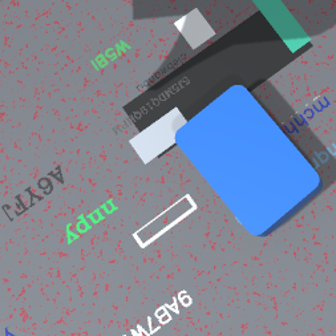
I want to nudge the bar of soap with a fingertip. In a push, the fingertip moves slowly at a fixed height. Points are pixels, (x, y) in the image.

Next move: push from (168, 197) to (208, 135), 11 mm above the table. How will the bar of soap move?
It slides, and turns clockwise by about 20° (seen from above).

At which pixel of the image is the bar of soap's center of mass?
(250, 161)

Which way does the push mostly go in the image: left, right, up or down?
up
